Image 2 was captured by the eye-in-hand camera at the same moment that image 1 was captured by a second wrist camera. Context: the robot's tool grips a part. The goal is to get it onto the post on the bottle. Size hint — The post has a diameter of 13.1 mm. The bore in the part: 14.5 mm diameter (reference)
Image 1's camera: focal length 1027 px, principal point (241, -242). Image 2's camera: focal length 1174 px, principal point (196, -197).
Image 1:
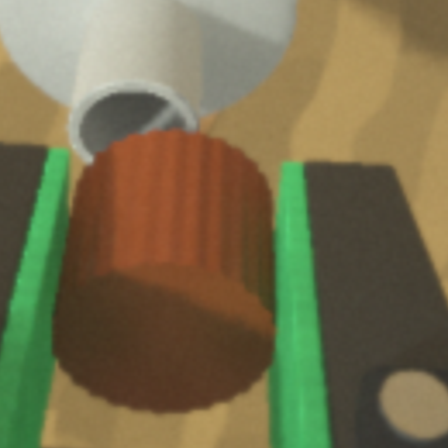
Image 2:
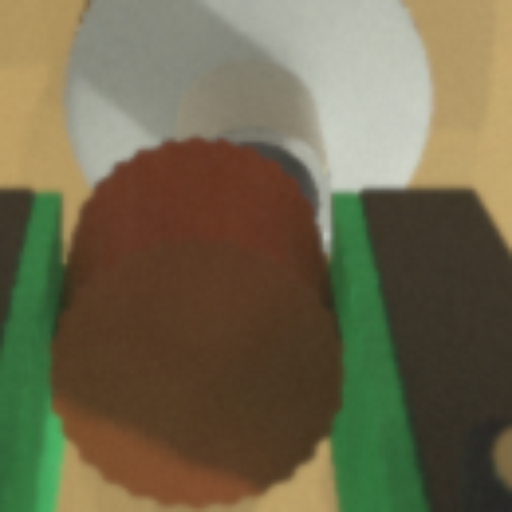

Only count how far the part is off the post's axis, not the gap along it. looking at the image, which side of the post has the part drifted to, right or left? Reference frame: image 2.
left
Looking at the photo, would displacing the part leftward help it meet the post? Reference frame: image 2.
No
